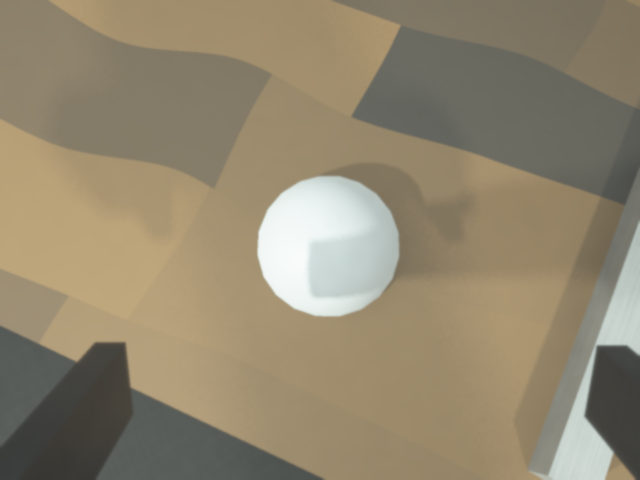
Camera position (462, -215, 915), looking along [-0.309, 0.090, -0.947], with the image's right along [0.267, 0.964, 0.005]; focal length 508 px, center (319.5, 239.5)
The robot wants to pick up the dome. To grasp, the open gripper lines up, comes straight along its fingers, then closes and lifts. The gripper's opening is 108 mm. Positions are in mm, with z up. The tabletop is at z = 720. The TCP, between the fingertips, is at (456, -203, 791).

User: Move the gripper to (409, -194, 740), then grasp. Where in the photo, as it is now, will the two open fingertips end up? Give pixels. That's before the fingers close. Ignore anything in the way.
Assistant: (186, 246) and (484, 248)

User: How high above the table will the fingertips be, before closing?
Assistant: 20 mm

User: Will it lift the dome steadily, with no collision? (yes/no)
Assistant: no
